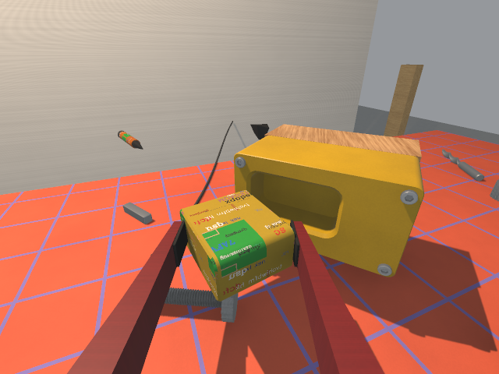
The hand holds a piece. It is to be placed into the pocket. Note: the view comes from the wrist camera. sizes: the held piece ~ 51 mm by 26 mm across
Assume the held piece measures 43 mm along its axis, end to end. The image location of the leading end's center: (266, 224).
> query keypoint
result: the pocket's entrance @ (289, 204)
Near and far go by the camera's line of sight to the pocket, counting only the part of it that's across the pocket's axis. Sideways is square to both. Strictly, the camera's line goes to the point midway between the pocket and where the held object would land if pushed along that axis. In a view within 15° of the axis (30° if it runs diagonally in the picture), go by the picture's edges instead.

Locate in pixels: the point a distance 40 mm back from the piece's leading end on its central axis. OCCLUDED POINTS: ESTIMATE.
(201, 249)
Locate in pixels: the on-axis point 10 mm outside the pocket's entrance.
(283, 212)
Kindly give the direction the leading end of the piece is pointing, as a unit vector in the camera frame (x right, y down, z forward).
[0.86, -0.25, 0.44]
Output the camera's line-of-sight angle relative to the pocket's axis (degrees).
36 degrees
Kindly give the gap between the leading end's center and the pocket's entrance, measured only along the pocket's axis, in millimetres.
14 mm
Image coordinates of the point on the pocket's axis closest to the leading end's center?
(280, 215)
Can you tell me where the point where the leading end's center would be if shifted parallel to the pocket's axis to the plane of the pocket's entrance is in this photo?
(276, 212)
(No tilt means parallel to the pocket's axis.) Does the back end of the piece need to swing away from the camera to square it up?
No
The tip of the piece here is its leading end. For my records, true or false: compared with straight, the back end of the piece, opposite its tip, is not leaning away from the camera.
False
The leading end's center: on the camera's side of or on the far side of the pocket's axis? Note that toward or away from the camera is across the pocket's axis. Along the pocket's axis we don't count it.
Far side
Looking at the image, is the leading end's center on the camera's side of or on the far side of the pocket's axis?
Far side
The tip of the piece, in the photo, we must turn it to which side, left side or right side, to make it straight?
left
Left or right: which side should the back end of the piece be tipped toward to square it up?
Right
